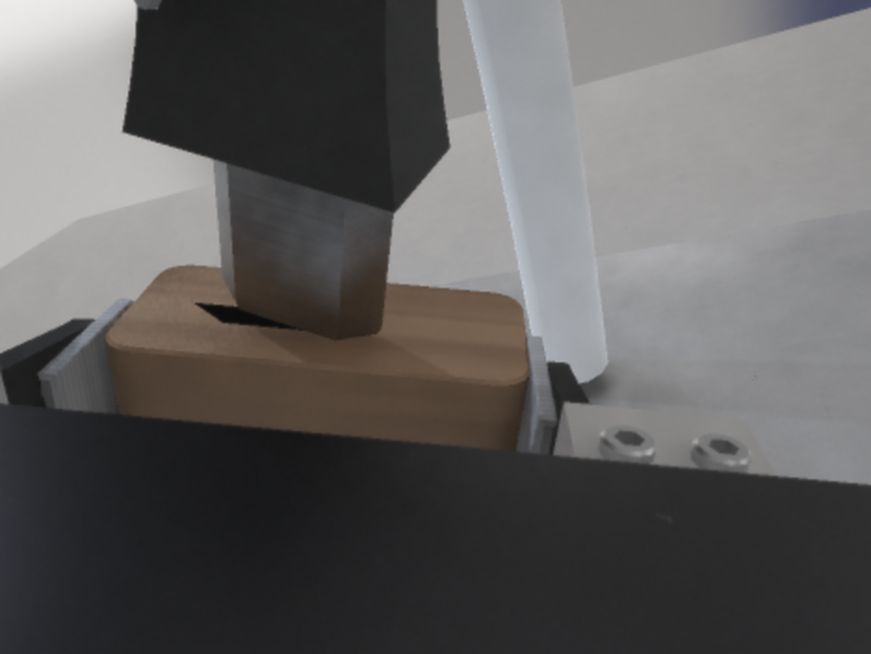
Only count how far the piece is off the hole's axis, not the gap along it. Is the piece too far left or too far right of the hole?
right
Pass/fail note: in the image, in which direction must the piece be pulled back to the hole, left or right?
Left
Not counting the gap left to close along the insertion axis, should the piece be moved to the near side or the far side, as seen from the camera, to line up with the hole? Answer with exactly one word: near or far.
far
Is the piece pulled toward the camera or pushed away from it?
pulled
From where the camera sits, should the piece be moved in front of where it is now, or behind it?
behind
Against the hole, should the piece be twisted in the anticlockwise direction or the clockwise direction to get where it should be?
anticlockwise
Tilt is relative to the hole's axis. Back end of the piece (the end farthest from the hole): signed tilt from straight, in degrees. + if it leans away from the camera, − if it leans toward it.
-10°
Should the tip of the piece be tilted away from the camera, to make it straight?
No
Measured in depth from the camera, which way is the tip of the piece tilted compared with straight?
Away from the camera
